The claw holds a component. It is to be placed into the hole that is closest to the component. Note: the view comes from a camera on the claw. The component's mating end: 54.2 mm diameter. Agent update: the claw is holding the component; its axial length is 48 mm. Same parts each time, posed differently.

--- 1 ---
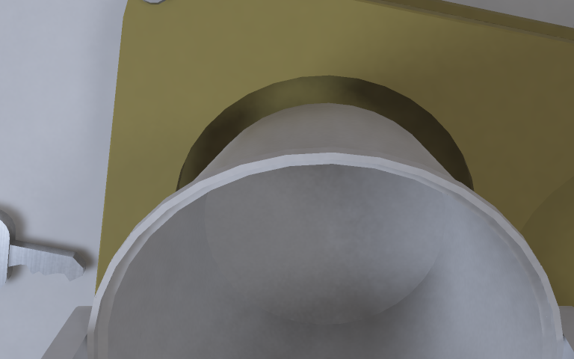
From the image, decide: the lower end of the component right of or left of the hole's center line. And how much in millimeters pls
0 mm
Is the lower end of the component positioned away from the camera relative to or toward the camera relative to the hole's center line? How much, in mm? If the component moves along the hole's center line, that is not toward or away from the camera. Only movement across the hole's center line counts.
0 mm
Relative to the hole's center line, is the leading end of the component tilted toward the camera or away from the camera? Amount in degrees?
0°
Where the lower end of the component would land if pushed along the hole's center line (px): (325, 221)

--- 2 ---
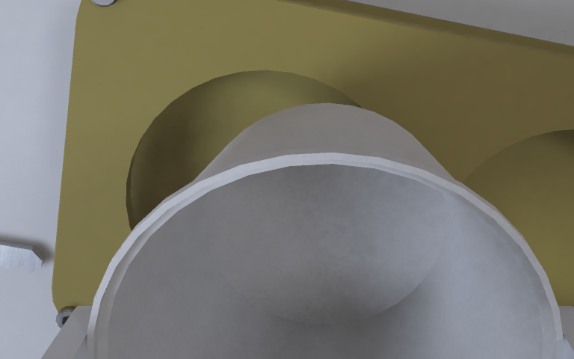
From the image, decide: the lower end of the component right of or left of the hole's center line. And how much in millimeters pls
Right, 13 mm
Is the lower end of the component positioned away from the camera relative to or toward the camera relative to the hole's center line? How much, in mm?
Toward, 2 mm
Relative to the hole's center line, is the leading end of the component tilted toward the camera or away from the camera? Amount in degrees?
Toward, 2°
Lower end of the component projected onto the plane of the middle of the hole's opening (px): (322, 194)

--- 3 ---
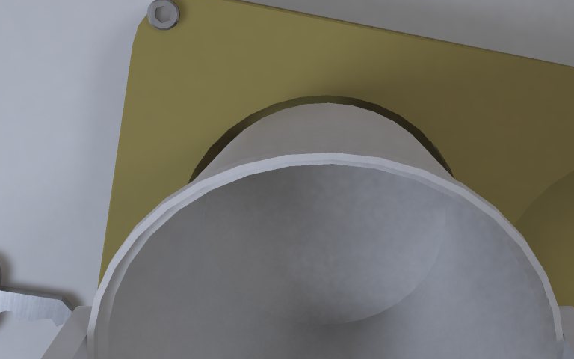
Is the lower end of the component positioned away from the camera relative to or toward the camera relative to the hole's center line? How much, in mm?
Toward, 6 mm
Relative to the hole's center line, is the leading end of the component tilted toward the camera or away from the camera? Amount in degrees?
Toward, 7°
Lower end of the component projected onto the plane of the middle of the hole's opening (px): (322, 214)

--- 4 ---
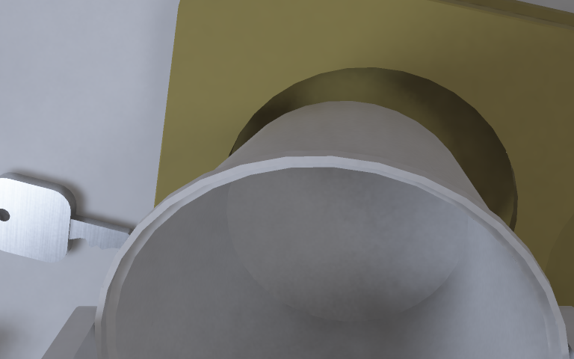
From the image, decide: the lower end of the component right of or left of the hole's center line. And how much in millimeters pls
Left, 4 mm
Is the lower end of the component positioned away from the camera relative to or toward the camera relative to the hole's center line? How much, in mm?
0 mm
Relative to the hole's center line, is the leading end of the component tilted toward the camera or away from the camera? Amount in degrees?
0°
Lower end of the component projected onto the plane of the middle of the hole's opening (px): (347, 209)

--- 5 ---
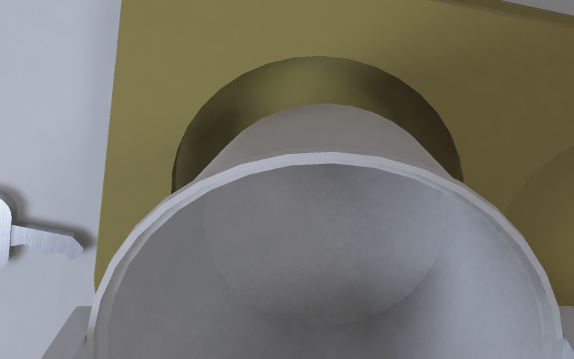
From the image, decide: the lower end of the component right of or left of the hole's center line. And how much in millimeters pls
Right, 2 mm
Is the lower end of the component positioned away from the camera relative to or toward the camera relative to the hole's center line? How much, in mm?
Away, 3 mm
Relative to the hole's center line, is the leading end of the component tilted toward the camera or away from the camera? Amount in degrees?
0°
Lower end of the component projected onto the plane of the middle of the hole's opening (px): (324, 209)

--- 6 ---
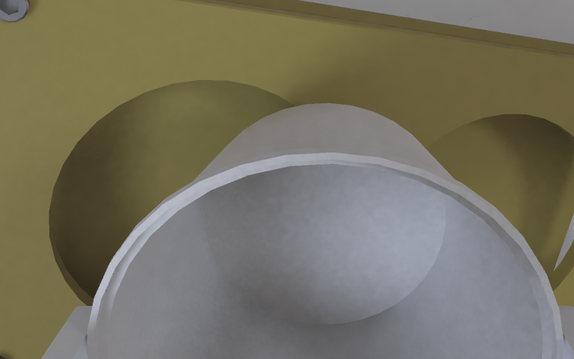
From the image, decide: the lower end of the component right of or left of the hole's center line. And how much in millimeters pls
Right, 24 mm
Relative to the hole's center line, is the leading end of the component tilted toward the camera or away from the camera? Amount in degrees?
Away, 7°
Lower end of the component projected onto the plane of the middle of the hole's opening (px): (309, 196)

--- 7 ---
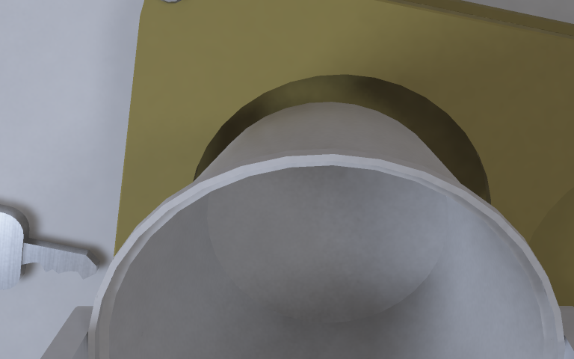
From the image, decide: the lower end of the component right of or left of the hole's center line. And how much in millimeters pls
Left, 3 mm
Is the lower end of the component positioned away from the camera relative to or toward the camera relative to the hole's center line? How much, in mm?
0 mm
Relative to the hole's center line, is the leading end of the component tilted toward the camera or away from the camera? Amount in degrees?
0°
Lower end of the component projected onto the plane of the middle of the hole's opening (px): (327, 219)

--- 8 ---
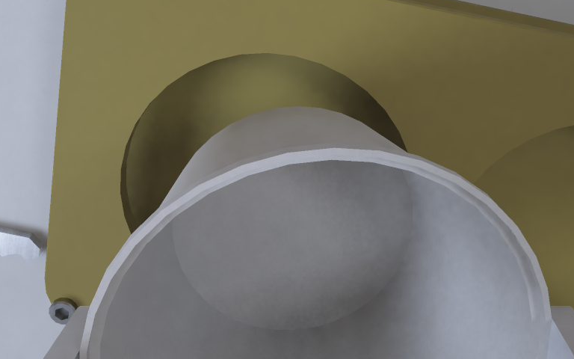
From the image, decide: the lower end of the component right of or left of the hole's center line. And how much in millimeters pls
Right, 7 mm
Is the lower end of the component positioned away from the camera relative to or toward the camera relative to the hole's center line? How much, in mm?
Away, 3 mm
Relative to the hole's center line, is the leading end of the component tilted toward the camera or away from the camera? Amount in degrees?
Away, 1°
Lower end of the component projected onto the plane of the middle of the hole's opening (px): (296, 213)
